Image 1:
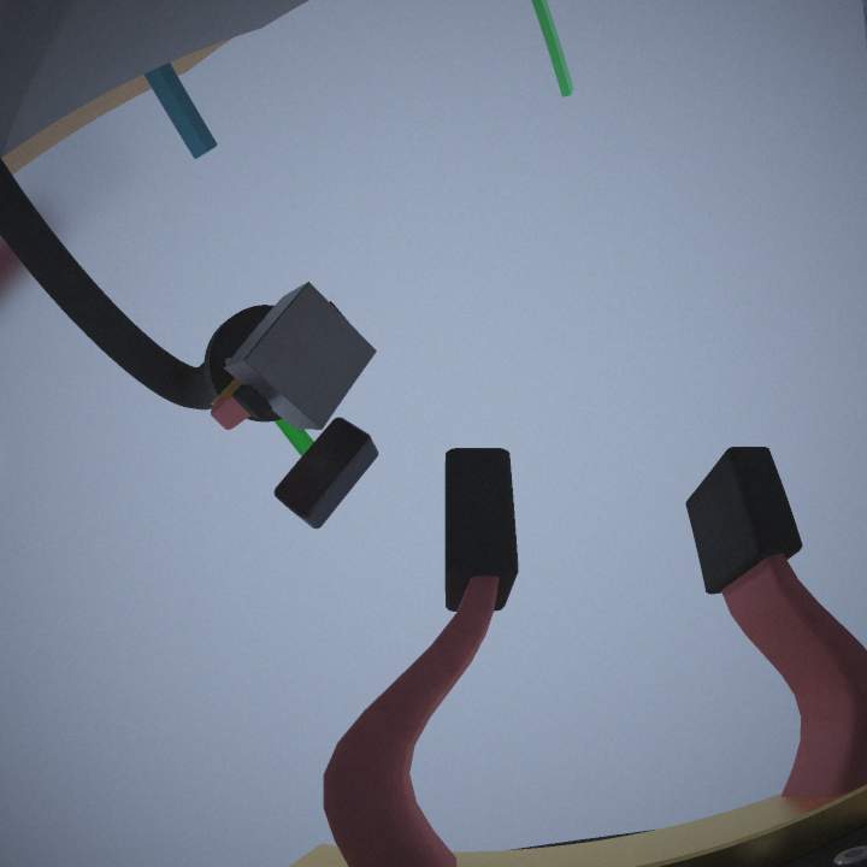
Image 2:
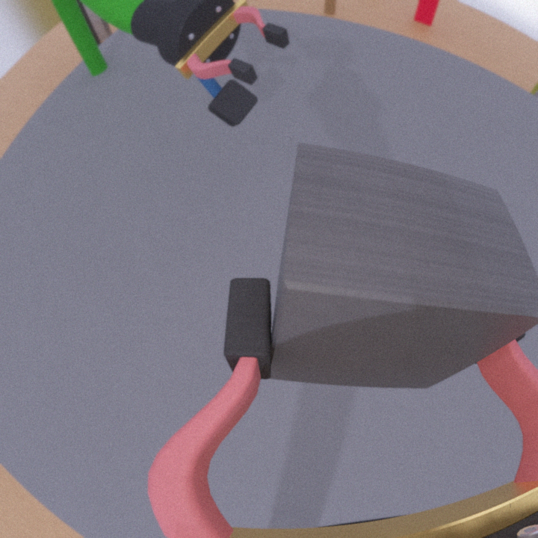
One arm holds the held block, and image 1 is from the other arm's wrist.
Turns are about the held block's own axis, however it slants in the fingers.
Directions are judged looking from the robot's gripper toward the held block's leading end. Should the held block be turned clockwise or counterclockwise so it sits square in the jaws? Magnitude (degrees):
counterclockwise, 5°
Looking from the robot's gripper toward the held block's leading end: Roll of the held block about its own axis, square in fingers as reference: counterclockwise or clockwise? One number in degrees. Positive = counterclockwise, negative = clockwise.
-5
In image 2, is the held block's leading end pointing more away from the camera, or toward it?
away
